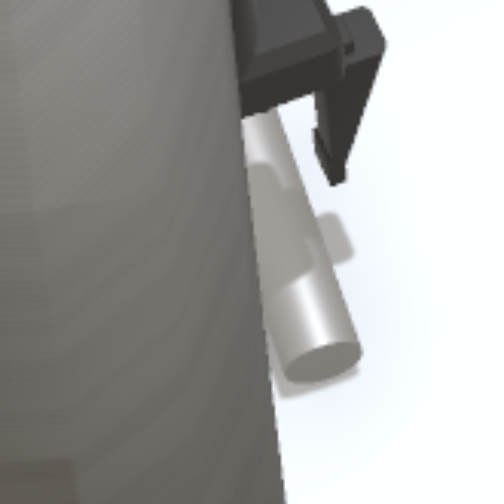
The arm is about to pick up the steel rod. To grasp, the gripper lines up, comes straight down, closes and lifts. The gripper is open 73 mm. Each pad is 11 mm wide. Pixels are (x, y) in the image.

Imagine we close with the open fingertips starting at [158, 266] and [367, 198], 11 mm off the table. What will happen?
It's held firmly, and lifts cleanly.
